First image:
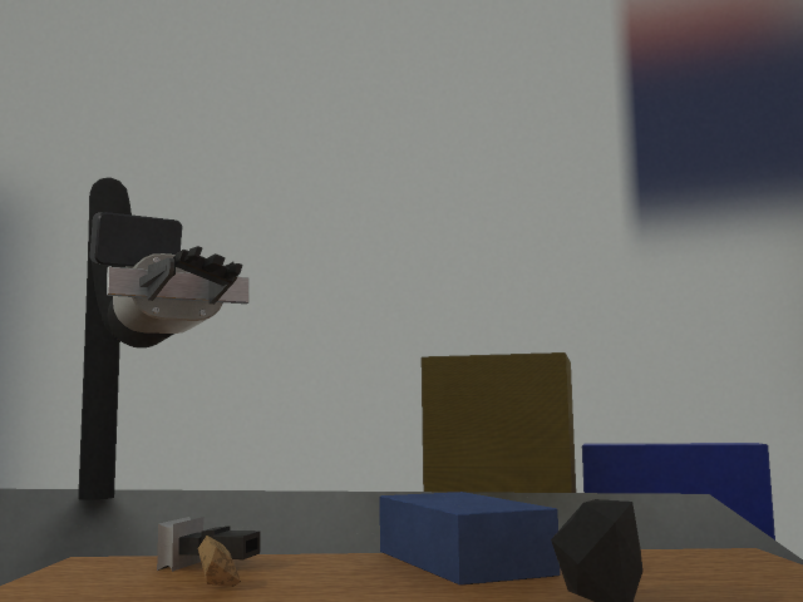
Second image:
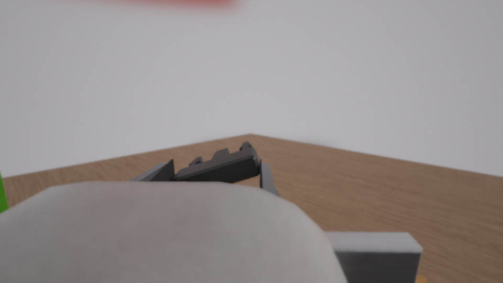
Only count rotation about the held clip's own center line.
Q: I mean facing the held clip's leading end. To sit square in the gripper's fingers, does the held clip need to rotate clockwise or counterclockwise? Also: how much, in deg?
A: 18 deg counterclockwise
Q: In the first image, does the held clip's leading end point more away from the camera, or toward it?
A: Toward
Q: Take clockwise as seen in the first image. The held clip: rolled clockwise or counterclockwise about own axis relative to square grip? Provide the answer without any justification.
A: Clockwise
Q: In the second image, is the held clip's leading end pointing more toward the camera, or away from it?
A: Away
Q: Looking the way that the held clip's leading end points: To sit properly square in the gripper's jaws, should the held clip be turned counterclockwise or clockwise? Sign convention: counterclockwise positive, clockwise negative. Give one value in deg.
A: -18
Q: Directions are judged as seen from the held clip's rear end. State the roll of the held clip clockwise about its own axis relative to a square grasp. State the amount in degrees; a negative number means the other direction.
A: -18
